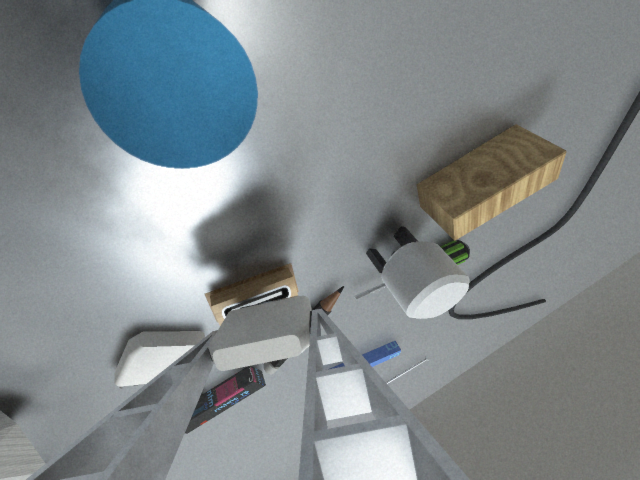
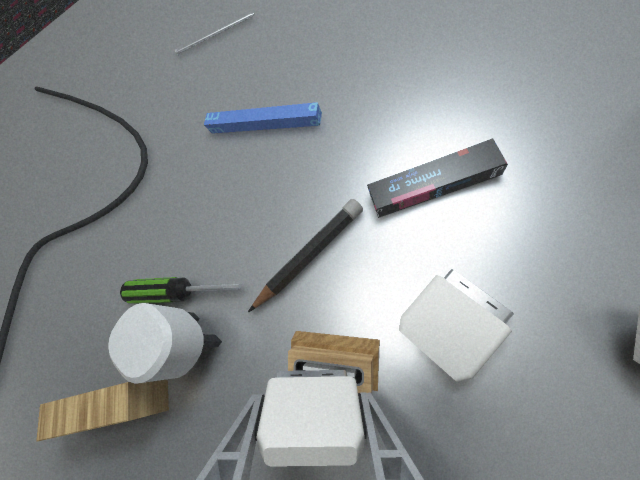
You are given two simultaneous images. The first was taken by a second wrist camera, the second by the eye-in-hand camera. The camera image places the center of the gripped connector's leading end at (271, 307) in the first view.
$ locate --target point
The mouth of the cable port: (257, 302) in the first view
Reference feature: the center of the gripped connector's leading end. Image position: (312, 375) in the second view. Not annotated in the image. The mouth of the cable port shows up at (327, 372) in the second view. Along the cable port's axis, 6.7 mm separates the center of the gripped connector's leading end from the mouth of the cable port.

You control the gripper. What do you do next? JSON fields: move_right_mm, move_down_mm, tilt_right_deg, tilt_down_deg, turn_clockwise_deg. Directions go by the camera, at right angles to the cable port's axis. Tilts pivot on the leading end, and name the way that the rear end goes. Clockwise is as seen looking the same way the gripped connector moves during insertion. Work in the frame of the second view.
{"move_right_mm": 5.8, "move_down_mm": 0.3, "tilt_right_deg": -16, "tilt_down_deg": -17, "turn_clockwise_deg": -1}
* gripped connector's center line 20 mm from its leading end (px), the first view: (265, 326)
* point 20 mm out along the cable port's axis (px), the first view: (265, 328)
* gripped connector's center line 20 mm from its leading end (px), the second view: (311, 409)
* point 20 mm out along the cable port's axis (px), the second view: (315, 390)
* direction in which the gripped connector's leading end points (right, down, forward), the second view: [0.01, -0.30, 0.95]
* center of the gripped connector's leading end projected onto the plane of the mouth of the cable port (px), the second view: (316, 370)
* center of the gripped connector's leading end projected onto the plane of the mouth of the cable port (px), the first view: (268, 299)
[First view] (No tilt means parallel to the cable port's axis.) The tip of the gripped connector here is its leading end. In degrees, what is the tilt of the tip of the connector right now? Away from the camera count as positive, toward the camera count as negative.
+18°
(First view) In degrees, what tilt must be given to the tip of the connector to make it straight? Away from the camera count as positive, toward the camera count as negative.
-18°
